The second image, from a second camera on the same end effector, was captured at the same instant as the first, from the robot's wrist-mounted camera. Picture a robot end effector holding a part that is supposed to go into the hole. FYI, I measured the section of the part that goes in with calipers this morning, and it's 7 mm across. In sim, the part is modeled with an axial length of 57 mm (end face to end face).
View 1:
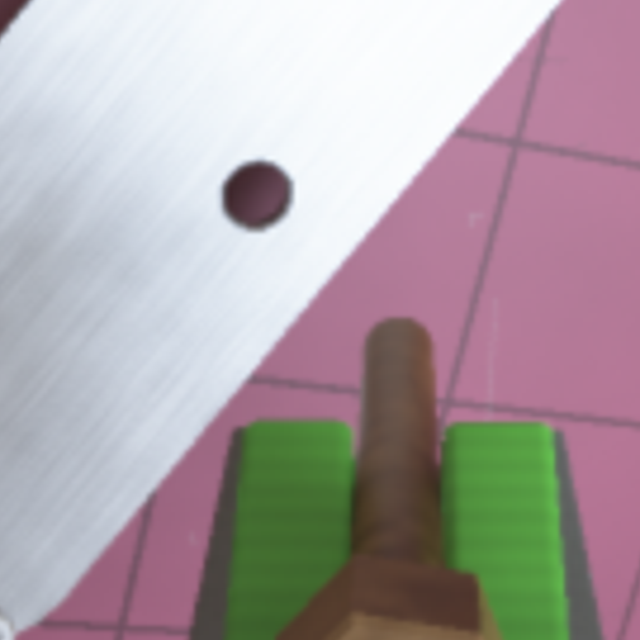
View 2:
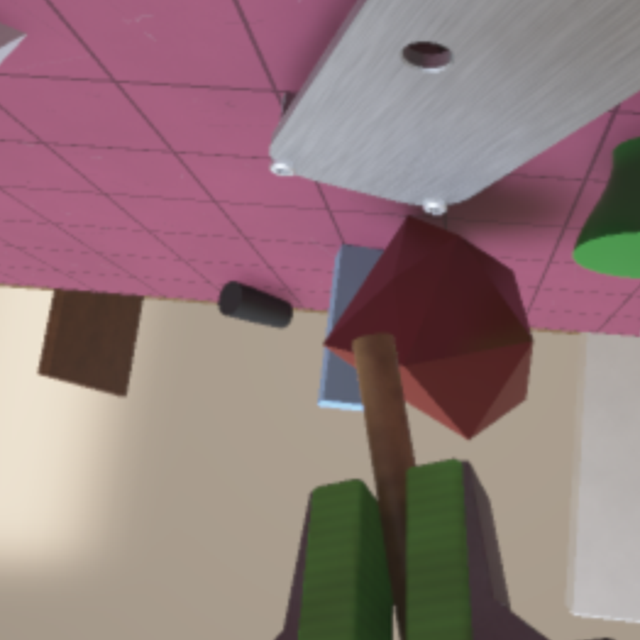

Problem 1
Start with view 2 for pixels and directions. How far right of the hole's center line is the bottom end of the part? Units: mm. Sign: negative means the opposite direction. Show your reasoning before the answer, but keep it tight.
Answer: Tip at (373, 340), hole at (427, 57)
Gap along the axis ≈ 52.0 mm
Pushed straight in, it lands at (403, 58)
Its miss has a component of 23.1 px left
Scale that way ≈ 5.55 px/mm
Offset = 23.1 / 5.55 = 4.2 mm
Final answer: -4.2
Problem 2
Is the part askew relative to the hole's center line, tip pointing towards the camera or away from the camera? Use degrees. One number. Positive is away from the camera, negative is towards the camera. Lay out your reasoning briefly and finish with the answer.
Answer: If it were straight, the part would be seen about 80° from end-on
It's seen about 75° from end-on
Its rear end leans 80 - 75 = 5° towards the camera, so its tip points away from the camera
Final answer: 5
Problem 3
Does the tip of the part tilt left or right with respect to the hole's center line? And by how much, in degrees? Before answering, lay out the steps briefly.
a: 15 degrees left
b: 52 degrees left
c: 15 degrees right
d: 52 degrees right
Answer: Tip at (373, 340)
30 mm back along its center line: (403, 522)
If it were straight, that would be at (353, 524)
The difference has a component of 49.5 px right
At about 6.33 px/mm, that's 49.5 / 6.33 = 7.8 mm
Its rear end leans asin(7.8 / 30) = 15° that way, so its tip points left
Final answer: a
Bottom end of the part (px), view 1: (398, 349)
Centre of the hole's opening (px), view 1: (257, 196)
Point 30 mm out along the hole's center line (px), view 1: (307, 275)
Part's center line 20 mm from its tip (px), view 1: (397, 443)
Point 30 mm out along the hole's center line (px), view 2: (411, 215)
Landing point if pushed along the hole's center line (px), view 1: (290, 194)
